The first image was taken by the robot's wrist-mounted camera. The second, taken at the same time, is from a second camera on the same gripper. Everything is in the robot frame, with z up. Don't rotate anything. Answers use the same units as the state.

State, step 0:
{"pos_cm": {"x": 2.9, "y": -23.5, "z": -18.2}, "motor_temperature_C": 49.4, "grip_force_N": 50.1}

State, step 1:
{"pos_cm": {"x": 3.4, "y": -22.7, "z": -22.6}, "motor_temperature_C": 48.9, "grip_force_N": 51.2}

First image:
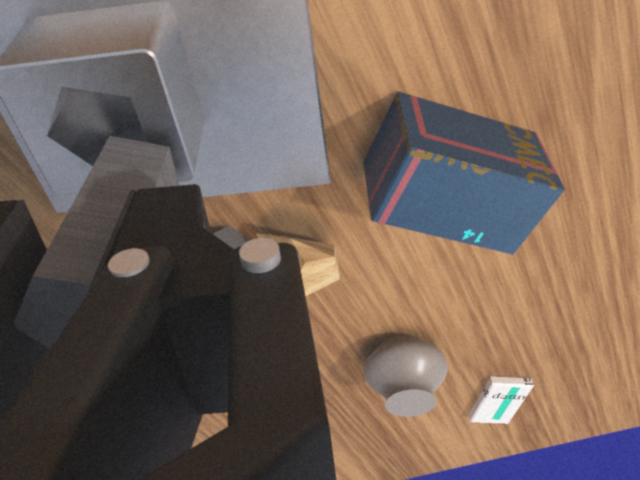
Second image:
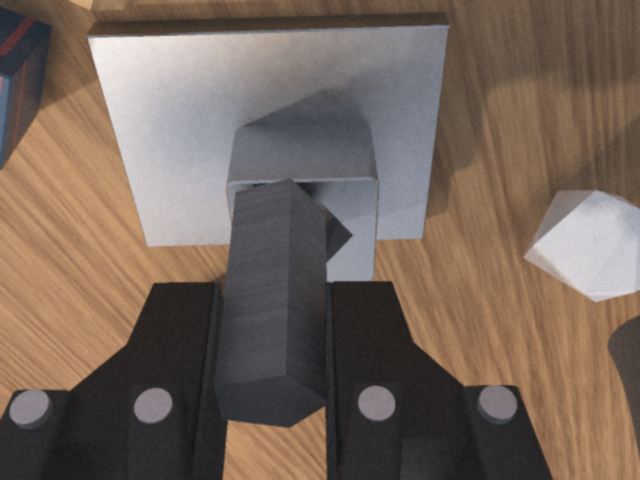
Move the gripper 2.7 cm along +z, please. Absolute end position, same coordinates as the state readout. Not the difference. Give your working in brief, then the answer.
Now at {"x": 3.4, "y": -22.7, "z": -22.6}
Move by {"x": 0.0, "y": 0.0, "z": 2.7}
x: 3.4 + 0.0 = 3.4
y: -22.7 + 0.0 = -22.7
z: -22.6 + 2.7 = -19.9
Answer: {"x": 3.4, "y": -22.7, "z": -19.9}
